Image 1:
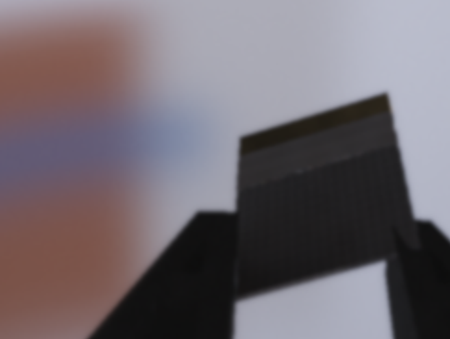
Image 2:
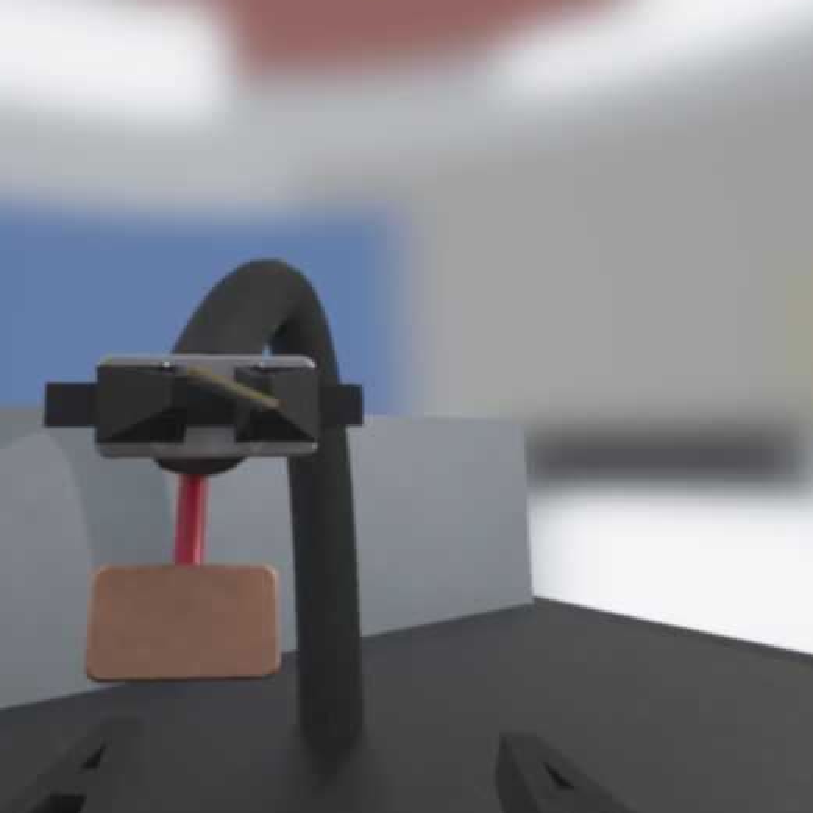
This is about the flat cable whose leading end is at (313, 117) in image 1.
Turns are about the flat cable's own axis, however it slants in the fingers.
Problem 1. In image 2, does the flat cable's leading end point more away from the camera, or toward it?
toward
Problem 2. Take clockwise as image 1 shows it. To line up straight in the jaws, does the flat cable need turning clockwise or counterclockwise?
clockwise
